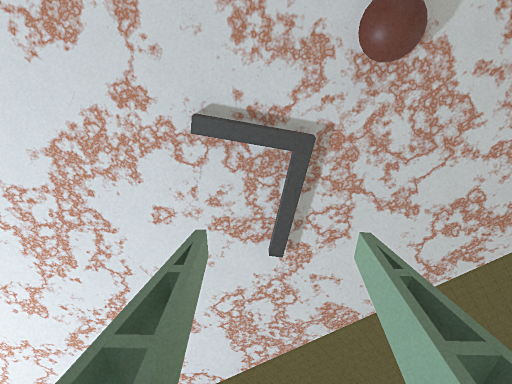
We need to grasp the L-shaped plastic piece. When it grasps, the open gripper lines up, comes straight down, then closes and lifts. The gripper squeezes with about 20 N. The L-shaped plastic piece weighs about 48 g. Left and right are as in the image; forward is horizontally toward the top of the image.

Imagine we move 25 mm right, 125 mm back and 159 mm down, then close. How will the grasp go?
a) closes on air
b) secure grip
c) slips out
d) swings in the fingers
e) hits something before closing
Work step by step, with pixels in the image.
Open fingertips: [262, 245] and [316, 246]
Their height above the table: 8 mm
Way in: clear.
The fingers overlap it by 5 mm from their tips.
Width at the pads: 17 mm
Once gripped, the pads press on it head-on.
Weight: about 48 g
Center of mass: [272, 174], 90 mm horizontally from the middle of where it's gripped
The pads can hold that.
Answer: b

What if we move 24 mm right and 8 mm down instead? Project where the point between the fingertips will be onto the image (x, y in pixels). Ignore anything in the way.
[334, 233]

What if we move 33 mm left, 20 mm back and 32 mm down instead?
[218, 236]

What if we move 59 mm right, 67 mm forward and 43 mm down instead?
[410, 67]

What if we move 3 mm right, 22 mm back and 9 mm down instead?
[284, 268]

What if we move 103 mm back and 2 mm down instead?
[274, 379]

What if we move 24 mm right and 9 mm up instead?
[343, 258]
